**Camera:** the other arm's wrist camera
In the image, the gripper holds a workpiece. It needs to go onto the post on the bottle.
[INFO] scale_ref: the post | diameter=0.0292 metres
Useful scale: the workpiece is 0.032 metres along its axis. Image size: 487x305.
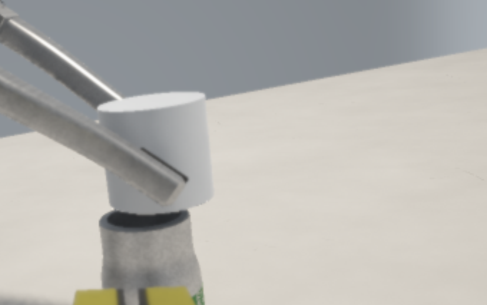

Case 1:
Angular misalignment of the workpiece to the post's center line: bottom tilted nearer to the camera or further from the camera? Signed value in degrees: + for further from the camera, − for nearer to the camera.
0
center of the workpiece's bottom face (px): (161, 198)
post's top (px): (143, 215)
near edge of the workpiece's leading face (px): (163, 213)
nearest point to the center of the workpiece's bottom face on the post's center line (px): (141, 201)
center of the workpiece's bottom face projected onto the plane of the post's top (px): (162, 212)
